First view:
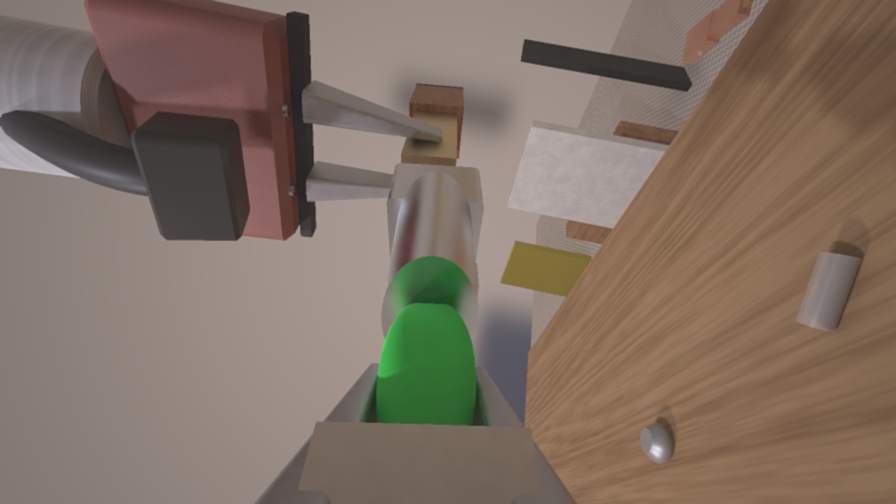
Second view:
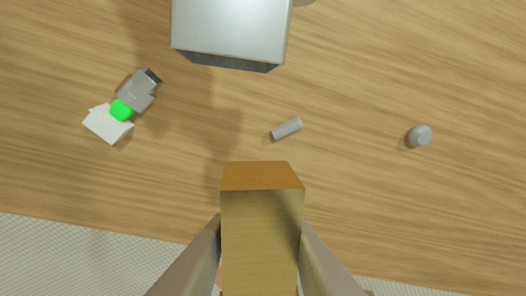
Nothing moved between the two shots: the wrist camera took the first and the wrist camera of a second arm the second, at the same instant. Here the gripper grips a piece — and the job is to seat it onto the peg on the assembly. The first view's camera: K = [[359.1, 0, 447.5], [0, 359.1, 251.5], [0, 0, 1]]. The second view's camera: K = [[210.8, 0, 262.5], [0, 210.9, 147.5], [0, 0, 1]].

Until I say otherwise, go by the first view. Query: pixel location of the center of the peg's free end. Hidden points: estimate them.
[427, 181]
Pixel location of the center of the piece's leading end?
[435, 200]
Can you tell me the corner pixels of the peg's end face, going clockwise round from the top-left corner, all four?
[400, 154], [456, 158], [452, 207], [401, 203]
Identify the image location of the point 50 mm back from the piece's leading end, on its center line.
[429, 324]
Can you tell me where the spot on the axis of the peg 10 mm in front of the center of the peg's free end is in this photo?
[425, 193]
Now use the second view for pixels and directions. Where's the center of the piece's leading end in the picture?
[230, 63]
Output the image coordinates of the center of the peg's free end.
[259, 172]
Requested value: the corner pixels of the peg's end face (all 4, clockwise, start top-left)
[224, 161], [286, 160], [305, 188], [219, 190]
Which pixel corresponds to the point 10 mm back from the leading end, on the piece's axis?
[233, 24]
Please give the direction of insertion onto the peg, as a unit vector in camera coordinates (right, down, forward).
[-0.03, 0.96, 0.27]
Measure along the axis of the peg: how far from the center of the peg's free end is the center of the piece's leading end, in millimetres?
31.2 mm
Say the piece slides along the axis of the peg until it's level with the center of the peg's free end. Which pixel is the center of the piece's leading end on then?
[231, 167]
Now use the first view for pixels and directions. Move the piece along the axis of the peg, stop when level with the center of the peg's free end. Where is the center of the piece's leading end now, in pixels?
[439, 162]
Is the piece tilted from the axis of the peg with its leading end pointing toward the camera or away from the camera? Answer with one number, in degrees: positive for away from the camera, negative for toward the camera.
-5
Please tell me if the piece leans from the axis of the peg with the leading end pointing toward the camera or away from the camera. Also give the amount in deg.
toward, 5 degrees
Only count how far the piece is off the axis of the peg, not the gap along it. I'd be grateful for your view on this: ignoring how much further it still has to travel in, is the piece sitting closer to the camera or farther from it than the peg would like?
closer
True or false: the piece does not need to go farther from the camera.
False
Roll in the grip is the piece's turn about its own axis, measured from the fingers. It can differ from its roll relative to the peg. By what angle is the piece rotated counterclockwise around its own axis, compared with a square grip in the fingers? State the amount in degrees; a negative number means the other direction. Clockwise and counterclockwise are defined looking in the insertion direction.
0
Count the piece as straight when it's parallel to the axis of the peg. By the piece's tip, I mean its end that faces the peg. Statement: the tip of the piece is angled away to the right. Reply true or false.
false
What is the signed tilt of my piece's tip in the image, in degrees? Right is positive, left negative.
-2°
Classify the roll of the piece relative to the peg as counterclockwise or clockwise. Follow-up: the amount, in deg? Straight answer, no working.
counterclockwise, 1 degree
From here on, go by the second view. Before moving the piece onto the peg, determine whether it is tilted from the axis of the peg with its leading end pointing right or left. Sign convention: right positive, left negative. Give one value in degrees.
-5
